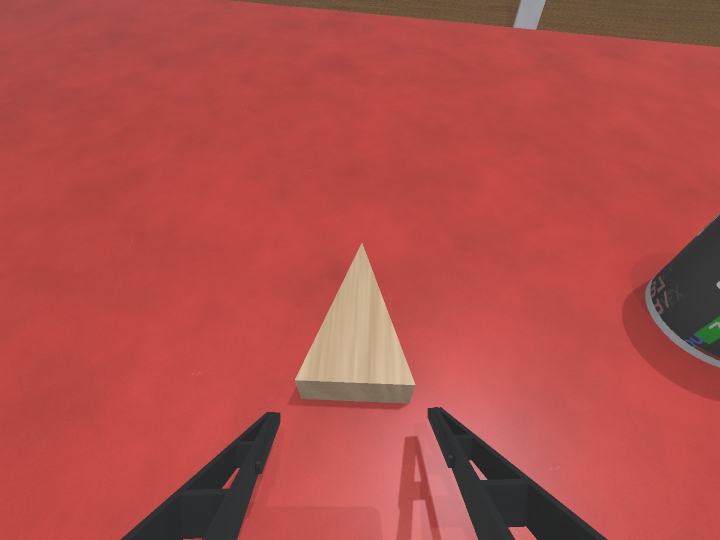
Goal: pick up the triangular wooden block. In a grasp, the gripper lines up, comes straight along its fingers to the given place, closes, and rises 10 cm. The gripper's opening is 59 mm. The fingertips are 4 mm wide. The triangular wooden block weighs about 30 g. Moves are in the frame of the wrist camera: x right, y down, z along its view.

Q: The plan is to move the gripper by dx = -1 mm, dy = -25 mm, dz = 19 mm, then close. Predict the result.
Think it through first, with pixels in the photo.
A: Open fingertips: (287, 345) and (417, 342)
Their height above the table: 27 mm
Way in: clear.
Between the pads: nothing. They close 3 mm to the side of it.
Answer: The fingers miss it, and close on air.

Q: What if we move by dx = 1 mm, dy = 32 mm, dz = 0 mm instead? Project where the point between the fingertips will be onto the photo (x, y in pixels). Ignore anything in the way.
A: (357, 492)

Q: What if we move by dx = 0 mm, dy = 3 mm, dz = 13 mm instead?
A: (354, 410)

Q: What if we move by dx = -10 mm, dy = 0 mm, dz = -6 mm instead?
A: (328, 420)

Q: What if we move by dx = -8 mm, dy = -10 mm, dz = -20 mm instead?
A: (331, 408)

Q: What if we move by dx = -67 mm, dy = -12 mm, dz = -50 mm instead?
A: (103, 442)

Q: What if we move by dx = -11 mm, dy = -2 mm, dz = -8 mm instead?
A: (325, 416)

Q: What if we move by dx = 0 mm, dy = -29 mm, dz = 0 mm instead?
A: (354, 343)

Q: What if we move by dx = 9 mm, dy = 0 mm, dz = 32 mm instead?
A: (374, 388)
